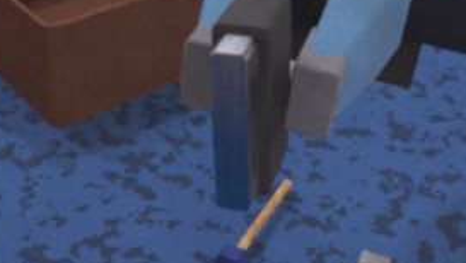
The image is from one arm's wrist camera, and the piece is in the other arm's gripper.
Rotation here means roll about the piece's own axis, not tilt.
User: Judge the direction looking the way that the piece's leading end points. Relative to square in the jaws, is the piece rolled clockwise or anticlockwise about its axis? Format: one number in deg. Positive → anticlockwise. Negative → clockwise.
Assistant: -8
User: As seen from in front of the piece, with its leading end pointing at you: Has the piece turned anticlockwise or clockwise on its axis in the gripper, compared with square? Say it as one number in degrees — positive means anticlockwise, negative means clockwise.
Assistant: 8
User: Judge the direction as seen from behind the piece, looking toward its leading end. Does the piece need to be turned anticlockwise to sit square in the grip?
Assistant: yes
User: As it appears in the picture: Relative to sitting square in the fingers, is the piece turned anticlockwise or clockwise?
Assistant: anticlockwise
